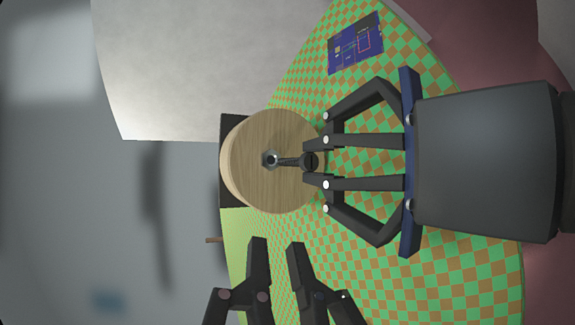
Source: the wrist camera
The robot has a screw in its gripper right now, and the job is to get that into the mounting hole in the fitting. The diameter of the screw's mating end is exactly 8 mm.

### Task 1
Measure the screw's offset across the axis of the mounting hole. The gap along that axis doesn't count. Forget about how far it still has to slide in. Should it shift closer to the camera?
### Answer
Yes
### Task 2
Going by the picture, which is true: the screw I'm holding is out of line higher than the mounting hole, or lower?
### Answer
lower
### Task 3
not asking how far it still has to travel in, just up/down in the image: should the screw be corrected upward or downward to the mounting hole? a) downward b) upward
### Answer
b
